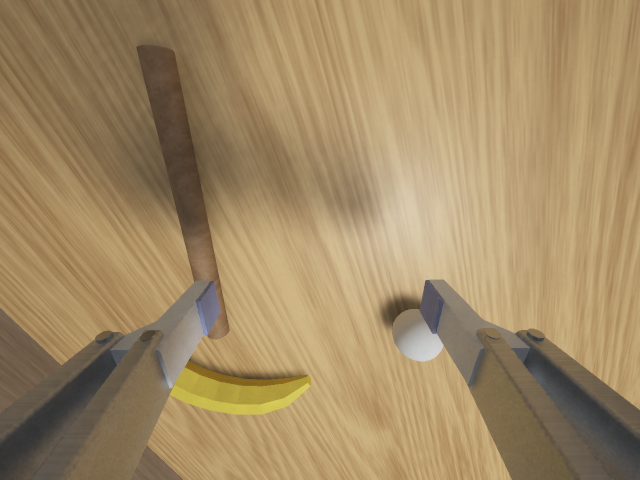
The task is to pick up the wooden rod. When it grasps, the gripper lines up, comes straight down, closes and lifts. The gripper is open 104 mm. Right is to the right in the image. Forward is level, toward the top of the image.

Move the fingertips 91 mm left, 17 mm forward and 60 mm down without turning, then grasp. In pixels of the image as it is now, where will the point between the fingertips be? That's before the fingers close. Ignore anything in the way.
(190, 225)

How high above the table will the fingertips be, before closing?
12 mm

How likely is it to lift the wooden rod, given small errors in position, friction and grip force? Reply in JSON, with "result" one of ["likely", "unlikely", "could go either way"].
{"result": "could go either way"}
